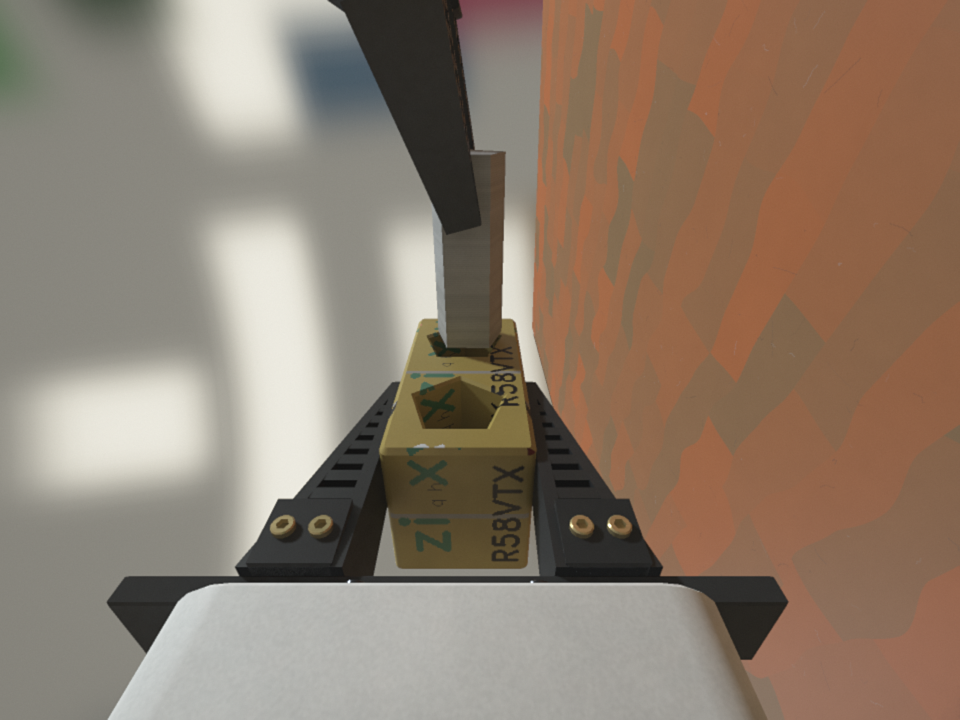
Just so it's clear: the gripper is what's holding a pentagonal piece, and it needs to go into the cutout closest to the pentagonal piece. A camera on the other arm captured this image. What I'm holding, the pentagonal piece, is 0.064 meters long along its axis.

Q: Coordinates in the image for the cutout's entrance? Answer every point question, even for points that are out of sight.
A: (463, 340)

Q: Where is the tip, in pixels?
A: (469, 335)

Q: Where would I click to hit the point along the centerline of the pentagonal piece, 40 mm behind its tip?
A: (467, 230)

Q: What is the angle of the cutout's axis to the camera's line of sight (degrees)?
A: 63.6°

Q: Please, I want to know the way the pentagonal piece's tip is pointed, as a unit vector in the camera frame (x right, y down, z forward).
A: [0.00, 0.88, 0.48]

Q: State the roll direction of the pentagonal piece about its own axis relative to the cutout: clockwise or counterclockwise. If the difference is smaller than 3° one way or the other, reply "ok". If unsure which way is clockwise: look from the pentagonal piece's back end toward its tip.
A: ok

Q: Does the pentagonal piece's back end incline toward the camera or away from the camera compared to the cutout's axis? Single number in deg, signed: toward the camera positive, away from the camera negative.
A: 0.0
